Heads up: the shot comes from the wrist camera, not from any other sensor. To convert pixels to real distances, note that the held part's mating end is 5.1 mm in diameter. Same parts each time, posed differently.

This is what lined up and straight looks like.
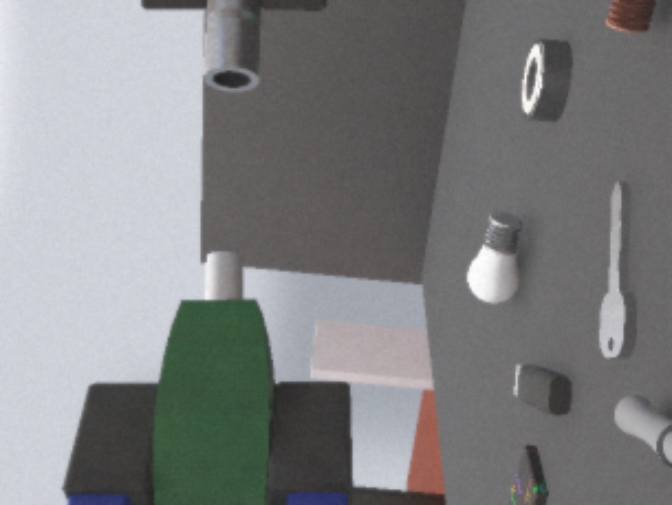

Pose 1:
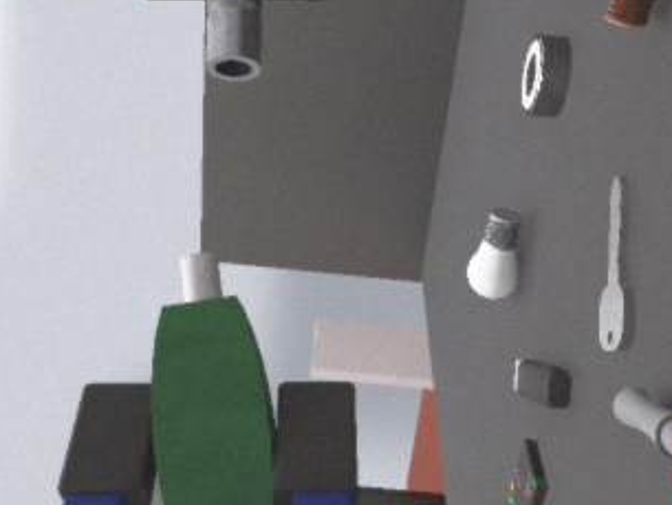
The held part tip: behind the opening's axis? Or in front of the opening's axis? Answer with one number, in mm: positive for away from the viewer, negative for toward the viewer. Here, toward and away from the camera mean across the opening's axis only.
0
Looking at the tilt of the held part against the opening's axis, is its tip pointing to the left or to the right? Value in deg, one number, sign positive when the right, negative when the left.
-8
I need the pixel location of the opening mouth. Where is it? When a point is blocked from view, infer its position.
(233, 68)
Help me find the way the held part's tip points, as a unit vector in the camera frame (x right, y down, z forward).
[-0.16, -0.95, 0.28]

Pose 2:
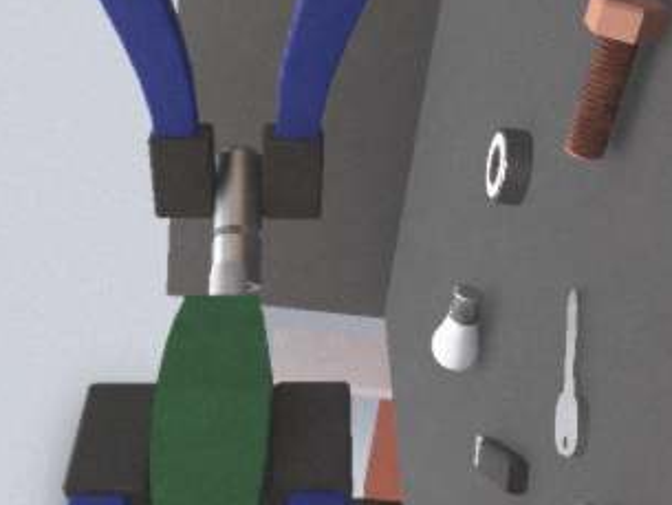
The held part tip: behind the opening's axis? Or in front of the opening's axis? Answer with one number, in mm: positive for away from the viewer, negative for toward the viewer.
-17
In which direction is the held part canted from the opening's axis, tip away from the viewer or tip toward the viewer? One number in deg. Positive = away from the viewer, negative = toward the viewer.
18
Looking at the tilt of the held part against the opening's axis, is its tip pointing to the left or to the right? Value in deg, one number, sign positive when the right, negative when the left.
2
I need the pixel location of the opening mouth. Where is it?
(236, 286)
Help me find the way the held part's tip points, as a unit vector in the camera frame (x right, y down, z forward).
[-0.02, -0.82, 0.57]

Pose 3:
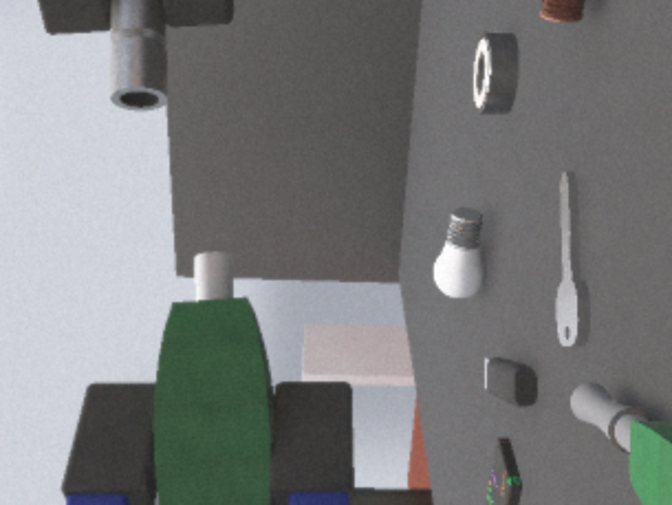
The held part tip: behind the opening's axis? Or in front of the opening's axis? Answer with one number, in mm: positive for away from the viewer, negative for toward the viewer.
-2
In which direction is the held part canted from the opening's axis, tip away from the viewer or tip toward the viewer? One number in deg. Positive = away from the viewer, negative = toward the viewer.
0
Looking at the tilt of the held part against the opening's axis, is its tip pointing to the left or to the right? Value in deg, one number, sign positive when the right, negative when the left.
0
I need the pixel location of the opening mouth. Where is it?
(139, 99)
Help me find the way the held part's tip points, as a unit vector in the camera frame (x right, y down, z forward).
[-0.08, -0.96, 0.28]

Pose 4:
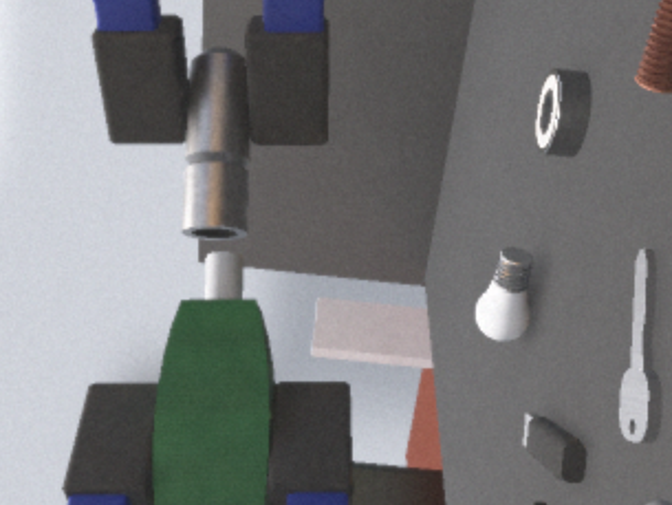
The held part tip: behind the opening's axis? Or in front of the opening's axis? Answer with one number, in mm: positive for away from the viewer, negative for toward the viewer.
11
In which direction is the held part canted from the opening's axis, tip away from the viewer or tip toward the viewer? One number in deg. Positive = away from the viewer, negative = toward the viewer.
3
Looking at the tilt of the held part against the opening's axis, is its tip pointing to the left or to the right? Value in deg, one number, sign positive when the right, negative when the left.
0
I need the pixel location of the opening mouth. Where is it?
(214, 233)
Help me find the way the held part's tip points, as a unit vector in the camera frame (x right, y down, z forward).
[-0.01, -0.96, 0.29]

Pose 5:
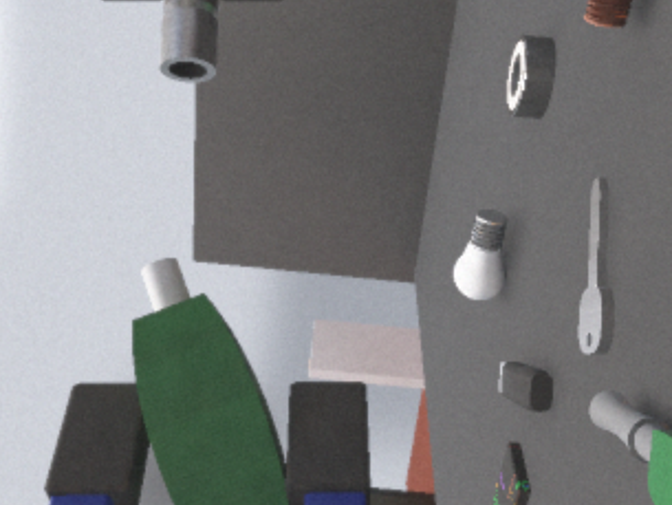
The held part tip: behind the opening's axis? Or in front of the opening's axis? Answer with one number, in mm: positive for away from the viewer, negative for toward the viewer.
1
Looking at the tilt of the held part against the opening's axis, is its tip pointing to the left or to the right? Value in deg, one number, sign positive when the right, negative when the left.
-21
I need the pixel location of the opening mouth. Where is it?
(187, 70)
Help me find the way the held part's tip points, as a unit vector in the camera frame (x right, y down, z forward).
[-0.37, -0.90, 0.24]

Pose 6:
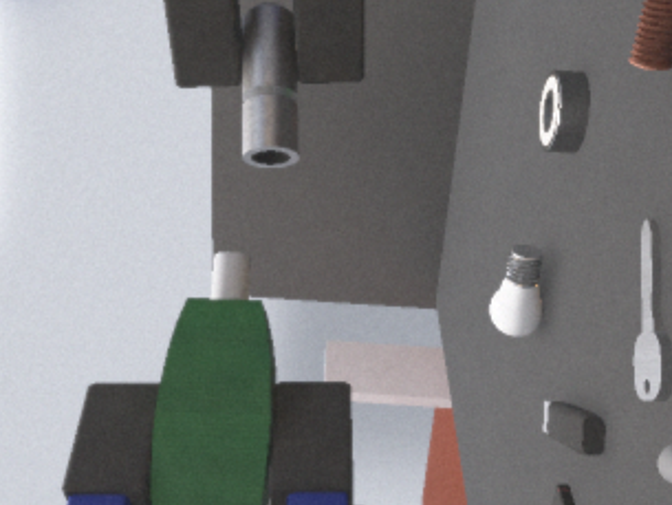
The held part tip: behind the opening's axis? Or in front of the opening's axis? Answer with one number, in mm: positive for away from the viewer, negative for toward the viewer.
1
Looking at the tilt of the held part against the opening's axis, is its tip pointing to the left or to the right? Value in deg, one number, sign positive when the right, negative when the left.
4
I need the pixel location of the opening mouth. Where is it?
(270, 157)
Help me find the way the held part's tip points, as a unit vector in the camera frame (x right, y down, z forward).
[0.03, -0.95, 0.31]

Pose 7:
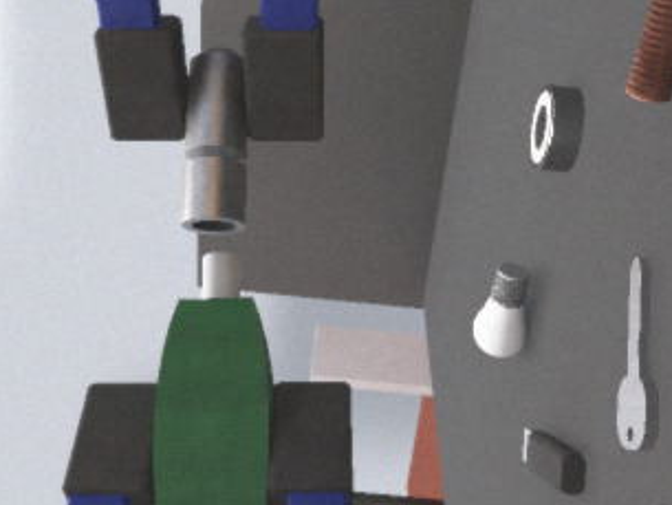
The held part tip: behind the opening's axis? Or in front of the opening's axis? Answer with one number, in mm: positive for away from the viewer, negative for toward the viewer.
10
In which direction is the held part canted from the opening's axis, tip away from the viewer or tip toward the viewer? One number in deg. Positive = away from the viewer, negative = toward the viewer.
3
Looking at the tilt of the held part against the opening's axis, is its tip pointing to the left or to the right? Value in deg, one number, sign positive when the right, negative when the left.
-1
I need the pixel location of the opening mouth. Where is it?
(213, 226)
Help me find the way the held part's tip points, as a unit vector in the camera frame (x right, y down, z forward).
[-0.04, -0.94, 0.33]
